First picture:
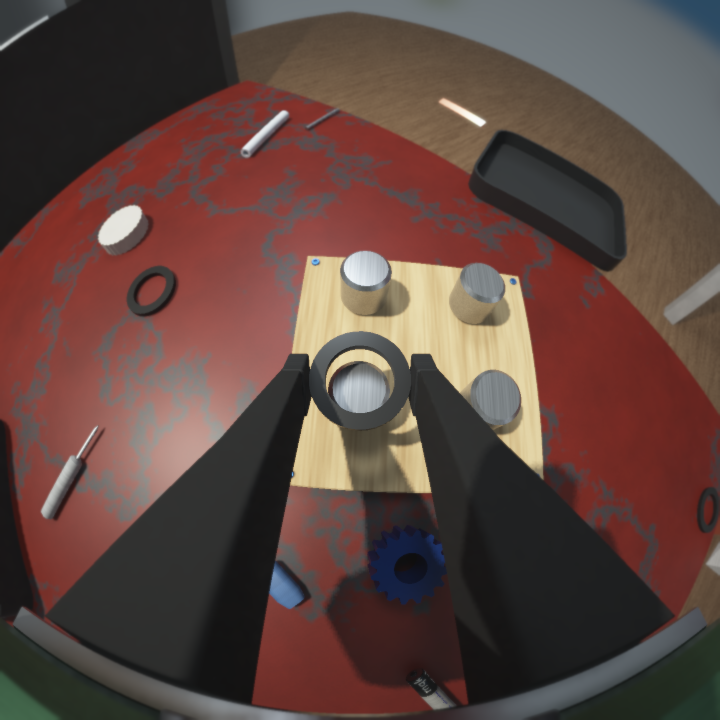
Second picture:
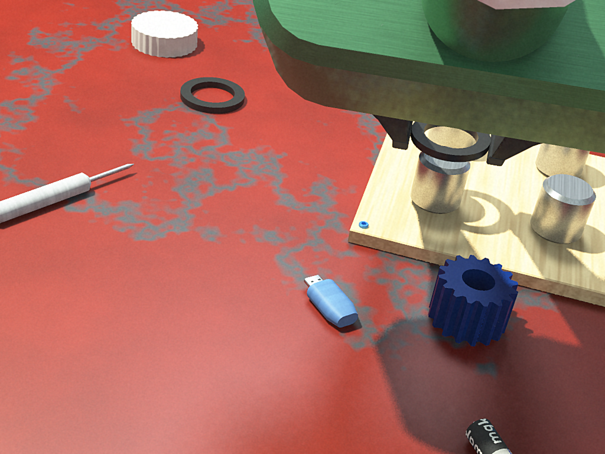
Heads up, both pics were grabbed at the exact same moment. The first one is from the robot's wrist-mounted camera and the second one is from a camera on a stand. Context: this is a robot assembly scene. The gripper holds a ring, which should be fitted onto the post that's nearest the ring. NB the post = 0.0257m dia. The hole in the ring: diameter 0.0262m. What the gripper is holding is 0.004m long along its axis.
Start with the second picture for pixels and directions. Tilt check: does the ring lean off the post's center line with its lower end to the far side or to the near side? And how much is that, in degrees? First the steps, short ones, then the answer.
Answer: If it were straight, the ring would be seen about 62° from end-on
It's seen about 59° from end-on
Its back end leans 62 - 59 = 3° to the near side, so its lower end points to the far side
So: far side, 3 deg

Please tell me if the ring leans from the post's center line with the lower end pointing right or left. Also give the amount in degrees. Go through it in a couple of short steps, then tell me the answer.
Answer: Lower end at (449, 140)
10 mm back along its center line: (453, 122)
If it were straight, that would be at (454, 122)
The difference has a component of 0.7 px left
At about 2.12 px/mm, that's 0.7 / 2.12 = 0.3 mm
Its back end leans asin(0.3 / 10) = 2° that way, so its lower end points right
So: right, 2 deg
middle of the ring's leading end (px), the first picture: (360, 381)
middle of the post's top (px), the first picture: (359, 388)
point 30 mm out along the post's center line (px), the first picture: (362, 361)
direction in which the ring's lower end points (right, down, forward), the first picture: [0.00, 0.33, 0.94]
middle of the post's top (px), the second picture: (445, 157)
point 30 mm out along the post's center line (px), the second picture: (459, 102)
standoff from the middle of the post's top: 9.4 mm
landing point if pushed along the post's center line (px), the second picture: (445, 157)
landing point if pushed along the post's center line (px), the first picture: (359, 388)
